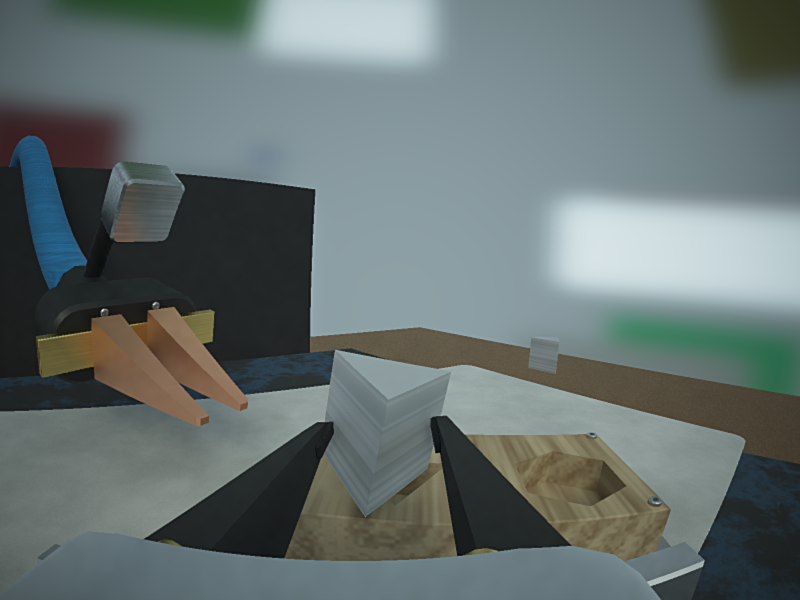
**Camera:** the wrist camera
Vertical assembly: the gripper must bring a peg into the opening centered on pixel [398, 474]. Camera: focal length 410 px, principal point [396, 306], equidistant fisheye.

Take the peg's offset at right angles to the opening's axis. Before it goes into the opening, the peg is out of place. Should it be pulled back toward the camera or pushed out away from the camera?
Pushed out

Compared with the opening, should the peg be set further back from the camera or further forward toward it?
Further back

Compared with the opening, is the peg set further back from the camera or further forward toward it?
Further forward

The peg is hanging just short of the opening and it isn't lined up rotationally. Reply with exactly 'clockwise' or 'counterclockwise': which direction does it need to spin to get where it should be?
clockwise

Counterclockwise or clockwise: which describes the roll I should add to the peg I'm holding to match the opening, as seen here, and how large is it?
Clockwise, 2°.

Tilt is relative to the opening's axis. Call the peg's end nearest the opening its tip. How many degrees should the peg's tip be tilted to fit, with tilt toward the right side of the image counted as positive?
8°

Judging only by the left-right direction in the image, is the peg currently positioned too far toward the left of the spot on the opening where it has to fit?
Yes

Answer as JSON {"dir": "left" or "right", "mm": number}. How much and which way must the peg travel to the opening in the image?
{"dir": "right", "mm": 10.2}

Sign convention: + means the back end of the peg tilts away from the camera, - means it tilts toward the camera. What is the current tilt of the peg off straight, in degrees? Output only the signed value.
-4

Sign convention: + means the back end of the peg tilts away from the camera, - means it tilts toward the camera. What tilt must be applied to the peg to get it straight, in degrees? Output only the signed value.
+4
